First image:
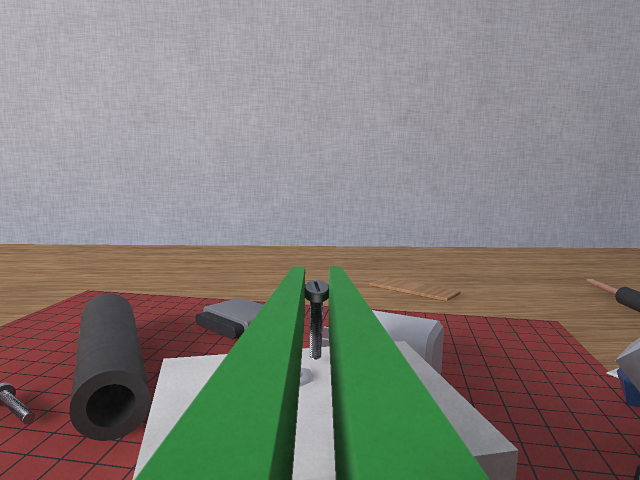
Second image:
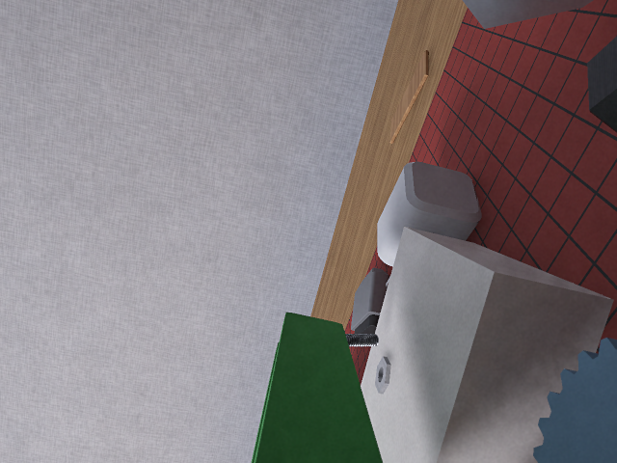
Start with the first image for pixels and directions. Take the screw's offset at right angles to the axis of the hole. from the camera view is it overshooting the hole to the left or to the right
to the right

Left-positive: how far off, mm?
-6 mm

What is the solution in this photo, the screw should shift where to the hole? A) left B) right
A

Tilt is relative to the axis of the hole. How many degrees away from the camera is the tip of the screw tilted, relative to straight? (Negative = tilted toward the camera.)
20°

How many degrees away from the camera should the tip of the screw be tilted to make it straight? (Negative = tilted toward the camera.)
-20°

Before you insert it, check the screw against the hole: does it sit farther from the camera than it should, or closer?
Farther
